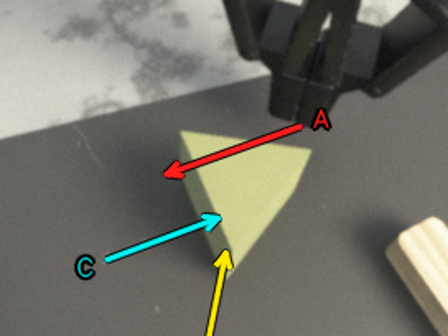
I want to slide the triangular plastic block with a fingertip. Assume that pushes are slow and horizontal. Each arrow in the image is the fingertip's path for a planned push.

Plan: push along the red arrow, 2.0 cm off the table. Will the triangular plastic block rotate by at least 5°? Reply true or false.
true

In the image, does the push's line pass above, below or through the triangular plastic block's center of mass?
Above it

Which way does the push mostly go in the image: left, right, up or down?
left
